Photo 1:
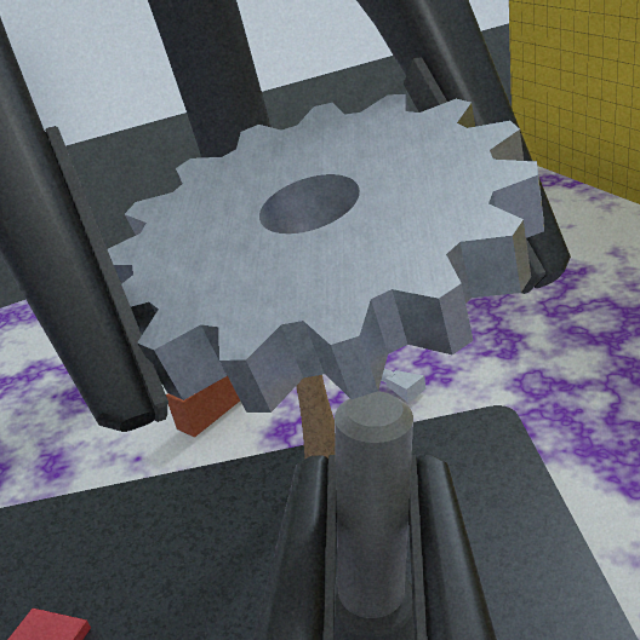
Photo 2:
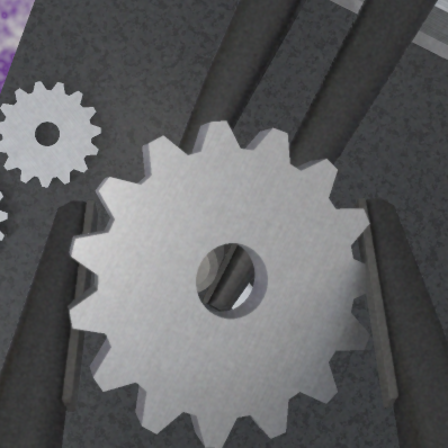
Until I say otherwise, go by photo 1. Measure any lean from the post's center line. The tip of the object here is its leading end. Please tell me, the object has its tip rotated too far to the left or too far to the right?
Too far to the right.
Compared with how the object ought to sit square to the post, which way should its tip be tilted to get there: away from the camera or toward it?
Toward it
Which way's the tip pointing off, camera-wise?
Away from the camera.
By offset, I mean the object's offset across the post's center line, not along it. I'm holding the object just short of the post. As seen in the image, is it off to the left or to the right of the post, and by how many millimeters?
To the left, 7 mm
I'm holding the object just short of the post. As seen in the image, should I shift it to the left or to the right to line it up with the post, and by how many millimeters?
To the right, 7 mm
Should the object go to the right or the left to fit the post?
It should go to the right.
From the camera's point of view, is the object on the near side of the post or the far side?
The near side.
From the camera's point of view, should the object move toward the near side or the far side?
Toward the far side.
